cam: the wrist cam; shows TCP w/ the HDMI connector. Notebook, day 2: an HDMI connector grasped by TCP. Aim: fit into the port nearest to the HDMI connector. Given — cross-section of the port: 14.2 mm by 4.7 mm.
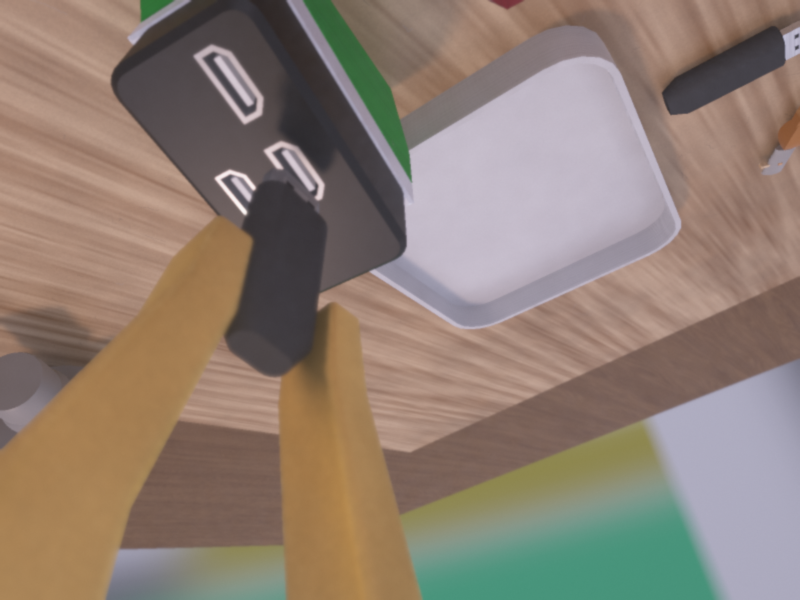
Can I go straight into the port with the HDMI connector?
Not yet. Turn the HDMI connector 11° clockwise, as seen from its rear end. Then push it straight in.
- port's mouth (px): (298, 172)
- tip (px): (295, 190)
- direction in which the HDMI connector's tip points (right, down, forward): [-0.01, -0.64, 0.76]
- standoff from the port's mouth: 7.6 mm
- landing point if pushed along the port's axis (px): (298, 173)
